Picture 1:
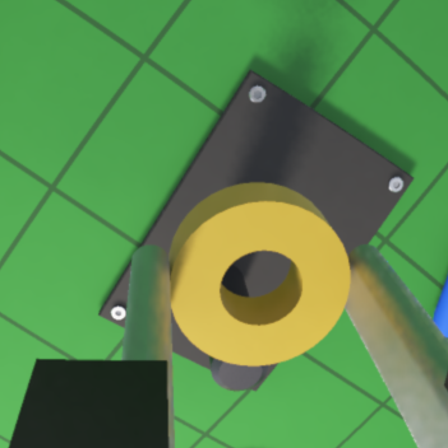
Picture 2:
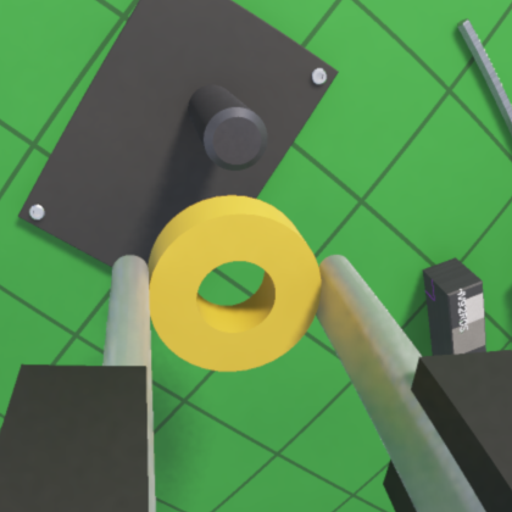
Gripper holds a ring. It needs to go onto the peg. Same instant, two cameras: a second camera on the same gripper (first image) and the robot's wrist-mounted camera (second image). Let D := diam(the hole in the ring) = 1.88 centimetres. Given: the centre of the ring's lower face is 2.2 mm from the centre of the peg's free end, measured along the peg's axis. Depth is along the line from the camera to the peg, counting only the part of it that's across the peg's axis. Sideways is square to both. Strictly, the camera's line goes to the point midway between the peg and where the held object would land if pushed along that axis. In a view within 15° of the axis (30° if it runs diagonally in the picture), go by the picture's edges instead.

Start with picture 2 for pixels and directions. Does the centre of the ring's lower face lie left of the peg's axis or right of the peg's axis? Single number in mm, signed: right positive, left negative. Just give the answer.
-15.8
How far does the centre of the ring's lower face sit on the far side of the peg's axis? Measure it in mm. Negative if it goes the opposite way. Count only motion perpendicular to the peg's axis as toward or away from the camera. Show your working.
Picture 2: leading end at (228, 272), peg at (237, 140)
Picture 1: leading end at (253, 263), peg at (240, 372)
Let g be the gap along the axis, d the offset away from picture 2's camera, and s the offset to the right in picture 2
s ≈ -15.8 mm
In picture 2 it looks 25.1 mm out along the axis: 0.25 g + 0.94 d + 0.22 s = 25.1
In picture 1 it looks -25.2 mm out along the axis: 0.58 g - 0.79 d + 0.19 s = -25.2
Solving: g = 2.3 mm, d = 29.8 mm
So: 29.8
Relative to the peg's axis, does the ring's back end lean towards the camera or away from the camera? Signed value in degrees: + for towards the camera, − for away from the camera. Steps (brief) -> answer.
If it were straight, the ring would be seen about 25° from end-on
It's seen about 26° from end-on
Its back end leans 26 - 25 = 1° away from the camera, so its leading end points towards the camera
So: -1
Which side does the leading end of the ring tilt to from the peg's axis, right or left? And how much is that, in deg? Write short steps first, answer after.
Leading end at (228, 272)
10 mm back along its center line: (233, 289)
If it were straight, that would be at (233, 289)
The difference has a component of 0.1 px right
At about 4.17 px/mm, that's 0.1 / 4.17 = 0.0 mm
Its back end leans asin(0.0 / 10) = 0° that way
So: 0°
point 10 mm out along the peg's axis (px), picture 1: (245, 393)
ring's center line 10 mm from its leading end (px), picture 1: (258, 280)
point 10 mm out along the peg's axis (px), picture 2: (244, 149)
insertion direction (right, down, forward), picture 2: [0.01, -0.36, 0.93]
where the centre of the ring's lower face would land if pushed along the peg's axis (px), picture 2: (227, 269)
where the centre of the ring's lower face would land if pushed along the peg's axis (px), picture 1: (251, 259)
